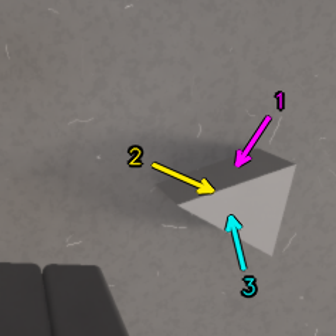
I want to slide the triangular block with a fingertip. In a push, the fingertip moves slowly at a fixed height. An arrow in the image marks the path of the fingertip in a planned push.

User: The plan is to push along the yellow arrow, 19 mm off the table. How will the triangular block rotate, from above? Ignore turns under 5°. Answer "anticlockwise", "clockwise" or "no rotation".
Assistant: anticlockwise
